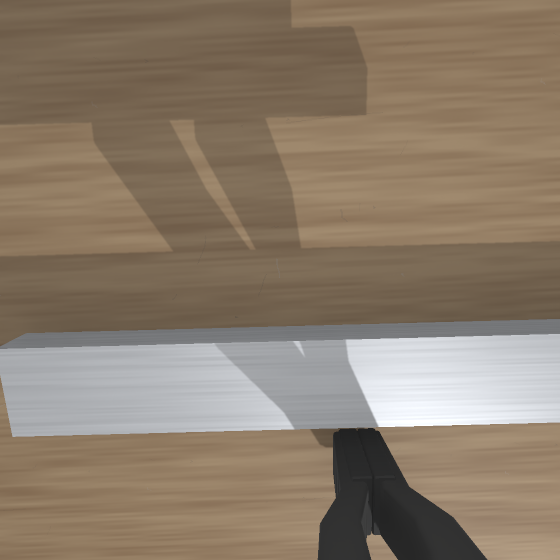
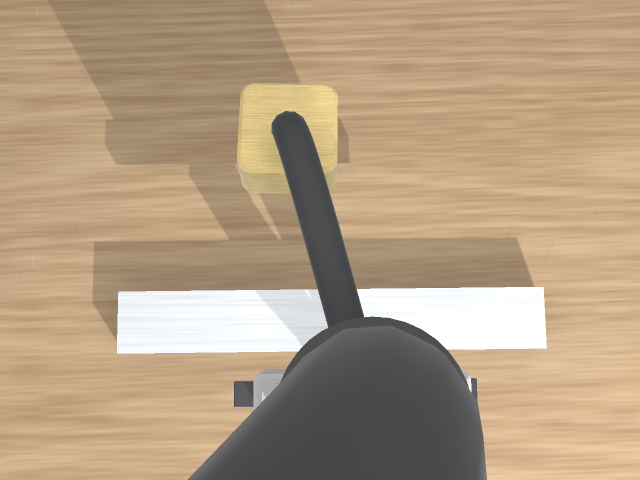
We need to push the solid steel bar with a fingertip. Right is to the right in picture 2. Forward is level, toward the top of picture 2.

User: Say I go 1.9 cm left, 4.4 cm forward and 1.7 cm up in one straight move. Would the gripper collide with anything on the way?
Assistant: Yes.
